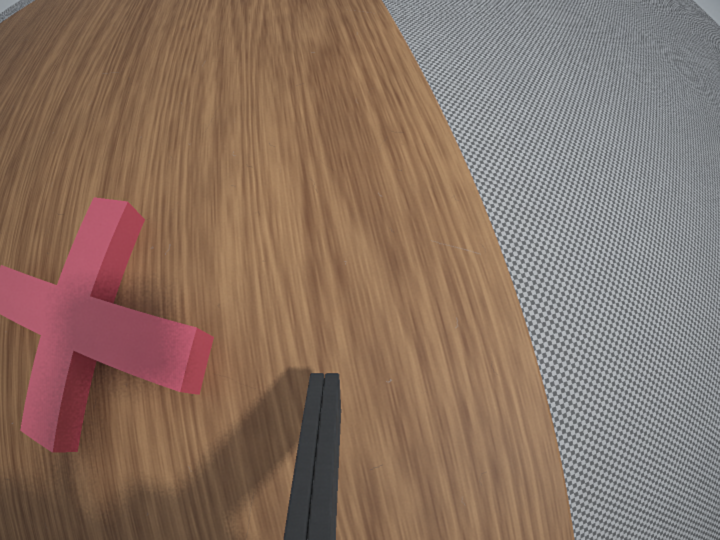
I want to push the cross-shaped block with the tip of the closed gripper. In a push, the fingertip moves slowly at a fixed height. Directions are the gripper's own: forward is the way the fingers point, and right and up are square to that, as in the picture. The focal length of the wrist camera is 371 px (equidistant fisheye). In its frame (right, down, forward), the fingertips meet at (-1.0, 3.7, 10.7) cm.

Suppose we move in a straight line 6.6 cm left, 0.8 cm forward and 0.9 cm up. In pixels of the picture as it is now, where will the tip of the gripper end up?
(140, 344)

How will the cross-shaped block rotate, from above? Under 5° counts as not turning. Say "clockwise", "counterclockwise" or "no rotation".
no rotation

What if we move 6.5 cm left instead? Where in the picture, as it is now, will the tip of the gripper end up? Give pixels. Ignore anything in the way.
(138, 379)

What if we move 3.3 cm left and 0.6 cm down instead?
(225, 402)
